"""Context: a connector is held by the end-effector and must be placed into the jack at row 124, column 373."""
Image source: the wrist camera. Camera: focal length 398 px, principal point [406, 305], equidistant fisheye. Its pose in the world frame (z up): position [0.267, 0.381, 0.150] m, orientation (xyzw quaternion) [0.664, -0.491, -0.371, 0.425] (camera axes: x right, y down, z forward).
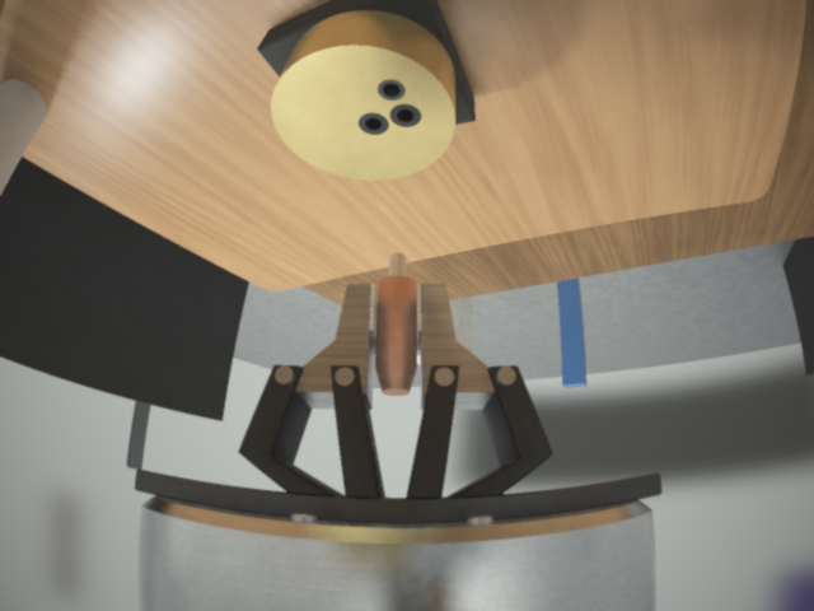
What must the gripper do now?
Swing the connector's rear end 3.3° left and 7.6° farther from the camera, pivoting on its tip. Shift the connector 14 mm left and 11 mm closer to the camera. Then guide it straight in.

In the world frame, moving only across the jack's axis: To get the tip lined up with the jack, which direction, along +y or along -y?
+y

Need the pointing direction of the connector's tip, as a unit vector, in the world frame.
[-0.14, 0.04, -0.99]

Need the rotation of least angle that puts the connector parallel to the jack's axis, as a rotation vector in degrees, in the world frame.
[-2, -8, 0]

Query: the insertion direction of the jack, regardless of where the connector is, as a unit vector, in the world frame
[0.00, 0.00, -1.00]

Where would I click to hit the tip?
[397, 256]

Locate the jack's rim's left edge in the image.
[365, 123]

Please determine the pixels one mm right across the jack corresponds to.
2.8

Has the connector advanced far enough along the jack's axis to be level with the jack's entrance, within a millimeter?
No

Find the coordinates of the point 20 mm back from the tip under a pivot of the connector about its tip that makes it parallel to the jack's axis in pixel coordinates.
[391, 315]

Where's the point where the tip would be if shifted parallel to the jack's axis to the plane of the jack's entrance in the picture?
[408, 149]
